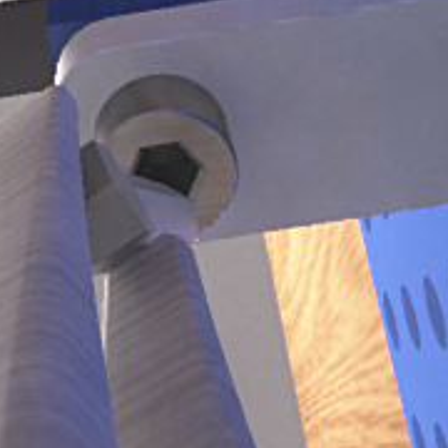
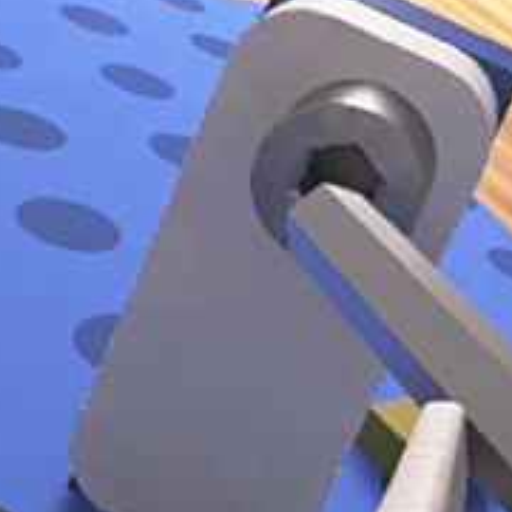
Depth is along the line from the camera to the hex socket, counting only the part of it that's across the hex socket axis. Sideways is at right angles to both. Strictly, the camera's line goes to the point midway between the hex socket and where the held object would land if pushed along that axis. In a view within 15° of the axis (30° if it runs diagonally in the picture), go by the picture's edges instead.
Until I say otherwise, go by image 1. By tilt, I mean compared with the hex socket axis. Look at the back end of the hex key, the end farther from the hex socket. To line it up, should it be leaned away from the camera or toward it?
Away
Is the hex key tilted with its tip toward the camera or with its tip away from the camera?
It's tilted 33.8° with its tip away from the camera.
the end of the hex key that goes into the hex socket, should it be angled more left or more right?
left
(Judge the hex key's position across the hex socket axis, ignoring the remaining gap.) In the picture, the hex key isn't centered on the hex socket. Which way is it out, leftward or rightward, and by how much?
Leftward, 0.8 mm
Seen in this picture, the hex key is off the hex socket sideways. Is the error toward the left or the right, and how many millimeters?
Toward the left, 0.8 mm
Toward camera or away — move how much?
0.6 mm away from the camera.
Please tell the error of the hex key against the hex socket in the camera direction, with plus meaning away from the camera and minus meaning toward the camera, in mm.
-0.6 mm
